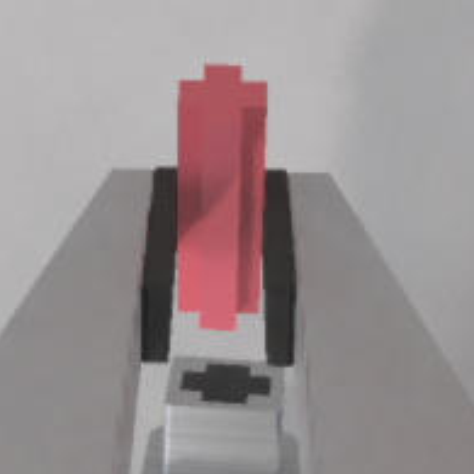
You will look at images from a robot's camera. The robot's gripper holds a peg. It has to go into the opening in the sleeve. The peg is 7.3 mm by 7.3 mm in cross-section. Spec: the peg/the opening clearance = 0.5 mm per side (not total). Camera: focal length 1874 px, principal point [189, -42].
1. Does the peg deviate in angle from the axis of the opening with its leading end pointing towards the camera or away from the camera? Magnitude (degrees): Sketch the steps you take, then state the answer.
If it were straight, the peg would be seen about 67° from end-on
It's seen about 43° from end-on
Its back end leans 67 - 43 = 24° towards the camera, so its leading end points away from the camera
Answer: 24° away
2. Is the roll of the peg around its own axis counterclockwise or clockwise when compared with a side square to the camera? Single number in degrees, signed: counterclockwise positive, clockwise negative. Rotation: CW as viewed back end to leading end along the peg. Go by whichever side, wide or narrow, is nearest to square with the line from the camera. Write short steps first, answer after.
Across its leading end, its midline runs from [177, 298] to [258, 300]
Square to the camera, that would run from [177, 298] to [258, 300]
So it's rolled about 0°
Answer: 0
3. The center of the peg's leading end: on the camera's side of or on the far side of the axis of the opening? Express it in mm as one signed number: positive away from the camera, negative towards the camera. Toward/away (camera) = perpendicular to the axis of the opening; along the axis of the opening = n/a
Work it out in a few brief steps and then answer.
Leading end at [218, 299], opening at [226, 383]
Gap along the axis ≈ 9.9 mm
Pushed straight in, it lands at [213, 400]
Its miss has a component of 18.0 px towards the camera
Scale that way ≈ 4.72 px/mm
Offset = 18.0 / 4.72 = 3.8 mm
Answer: -3.8
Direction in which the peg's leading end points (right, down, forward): [-0.01, 0.80, 0.60]
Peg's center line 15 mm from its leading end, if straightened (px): [225, 141]
